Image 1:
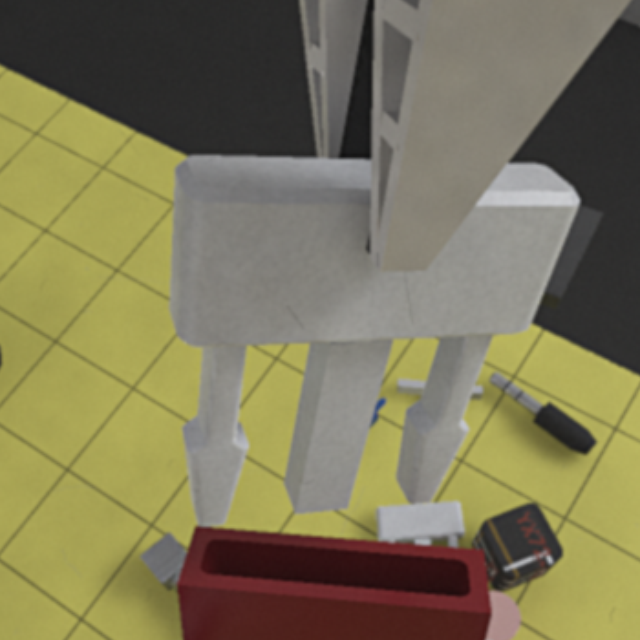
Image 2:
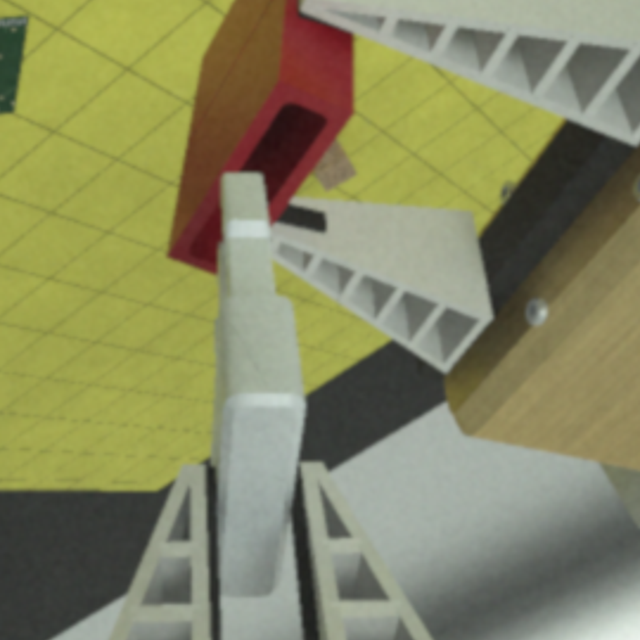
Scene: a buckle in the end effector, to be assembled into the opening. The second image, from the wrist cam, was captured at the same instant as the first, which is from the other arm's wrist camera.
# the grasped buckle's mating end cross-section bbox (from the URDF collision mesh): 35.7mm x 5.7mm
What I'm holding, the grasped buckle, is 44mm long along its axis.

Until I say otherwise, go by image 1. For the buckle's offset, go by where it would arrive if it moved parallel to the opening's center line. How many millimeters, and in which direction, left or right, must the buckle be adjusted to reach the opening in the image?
3.1 mm, right
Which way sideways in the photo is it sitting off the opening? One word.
left
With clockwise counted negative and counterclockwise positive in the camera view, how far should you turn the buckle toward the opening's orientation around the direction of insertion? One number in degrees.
-22°
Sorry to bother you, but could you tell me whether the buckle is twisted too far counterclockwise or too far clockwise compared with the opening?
Counterclockwise
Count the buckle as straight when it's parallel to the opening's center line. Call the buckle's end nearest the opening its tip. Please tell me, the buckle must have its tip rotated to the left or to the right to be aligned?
To the right.
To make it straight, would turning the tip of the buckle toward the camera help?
Yes
